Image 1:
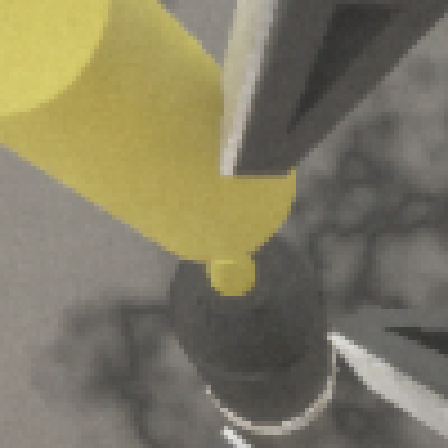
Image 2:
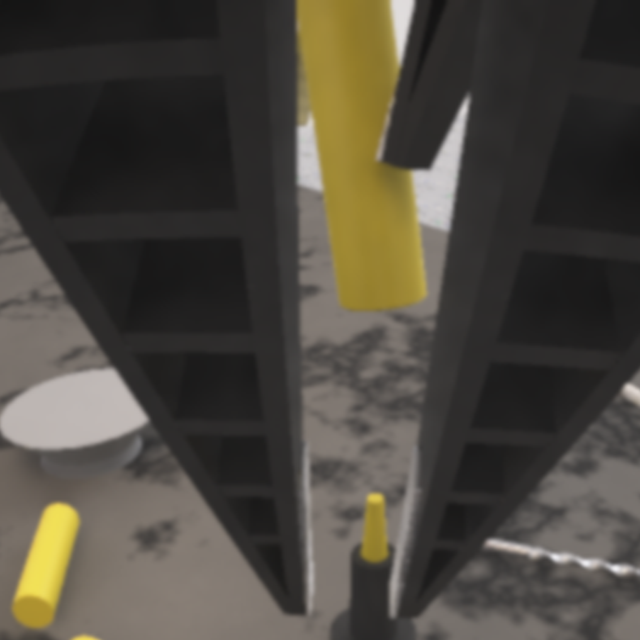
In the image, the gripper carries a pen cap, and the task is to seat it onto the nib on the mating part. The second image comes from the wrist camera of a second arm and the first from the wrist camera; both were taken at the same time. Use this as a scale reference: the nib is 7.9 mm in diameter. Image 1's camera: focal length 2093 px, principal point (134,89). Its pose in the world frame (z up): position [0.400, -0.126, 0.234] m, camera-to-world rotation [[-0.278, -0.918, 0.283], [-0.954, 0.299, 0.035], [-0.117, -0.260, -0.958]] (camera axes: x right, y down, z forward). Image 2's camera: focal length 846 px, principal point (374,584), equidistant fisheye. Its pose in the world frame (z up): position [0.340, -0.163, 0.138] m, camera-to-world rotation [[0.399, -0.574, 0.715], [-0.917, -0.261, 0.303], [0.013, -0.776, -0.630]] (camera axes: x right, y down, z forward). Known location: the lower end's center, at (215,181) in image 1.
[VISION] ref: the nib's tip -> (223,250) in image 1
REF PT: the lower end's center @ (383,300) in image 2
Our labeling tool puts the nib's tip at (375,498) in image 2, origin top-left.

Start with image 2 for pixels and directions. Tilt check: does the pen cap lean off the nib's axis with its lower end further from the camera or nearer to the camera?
nearer
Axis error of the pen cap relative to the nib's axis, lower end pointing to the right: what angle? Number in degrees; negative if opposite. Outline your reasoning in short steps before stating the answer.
Lower end at (383,300)
30 mm back along its center line: (351,60)
If it were straight, that would be at (387,58)
The difference has a component of 36.8 px to the left
At about 8.89 px/mm, that's 36.8 / 8.89 = 4.1 mm
Its top leans asin(4.1 / 30) = 8° that way, so its lower end points to the right
=> 8
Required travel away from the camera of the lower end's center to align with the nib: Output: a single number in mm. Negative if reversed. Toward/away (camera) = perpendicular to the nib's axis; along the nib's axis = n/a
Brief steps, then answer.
Lower end at (383,300), nib at (375,498)
Gap along the axis ≈ 30.8 mm
Pushed straight on, it lands at (379,506)
Its miss has a component of 8.2 px nearer to the camera
Scale that way ≈ 3.86 px/mm
Offset = 8.2 / 3.86 = 2.1 mm
=> 2.1
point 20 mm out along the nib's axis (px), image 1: (202,197)
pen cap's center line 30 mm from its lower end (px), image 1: (70,62)
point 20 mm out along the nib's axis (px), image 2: (377,371)
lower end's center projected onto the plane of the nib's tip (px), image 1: (246,266)
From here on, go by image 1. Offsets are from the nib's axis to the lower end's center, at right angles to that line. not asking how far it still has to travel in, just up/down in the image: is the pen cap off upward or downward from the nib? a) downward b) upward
a
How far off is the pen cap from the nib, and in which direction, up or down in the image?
1.3 mm down
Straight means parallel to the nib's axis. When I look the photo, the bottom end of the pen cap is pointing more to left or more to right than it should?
right
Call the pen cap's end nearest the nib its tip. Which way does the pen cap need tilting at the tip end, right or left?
Left
